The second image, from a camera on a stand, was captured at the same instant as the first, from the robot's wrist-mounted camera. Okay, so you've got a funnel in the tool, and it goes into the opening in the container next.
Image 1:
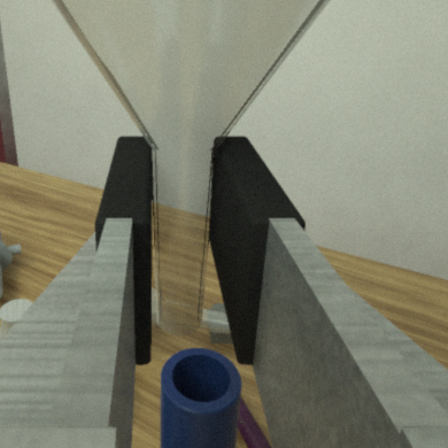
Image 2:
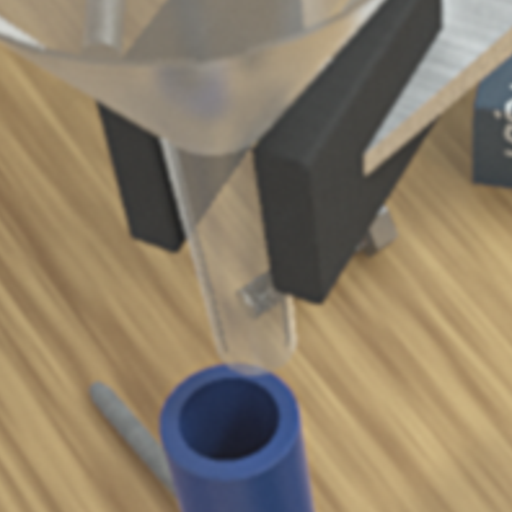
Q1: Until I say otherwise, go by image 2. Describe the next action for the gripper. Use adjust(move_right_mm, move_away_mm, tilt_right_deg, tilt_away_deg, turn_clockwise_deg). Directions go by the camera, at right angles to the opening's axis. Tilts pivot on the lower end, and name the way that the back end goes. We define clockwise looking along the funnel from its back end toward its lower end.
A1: adjust(-5.6, 2.3, 0, 0, 0)
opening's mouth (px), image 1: [200, 376]
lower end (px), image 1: [179, 319]
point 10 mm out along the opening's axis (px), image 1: [202, 345]
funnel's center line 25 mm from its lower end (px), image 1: [181, 221]
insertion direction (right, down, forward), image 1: [0.00, 0.93, 0.36]
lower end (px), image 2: [256, 342]
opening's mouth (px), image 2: [229, 419]
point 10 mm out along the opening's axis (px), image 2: [220, 377]
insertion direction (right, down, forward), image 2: [0.00, 0.49, 0.87]
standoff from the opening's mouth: 19.0 mm
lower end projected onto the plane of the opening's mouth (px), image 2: [271, 424]
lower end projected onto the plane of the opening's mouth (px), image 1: [177, 382]
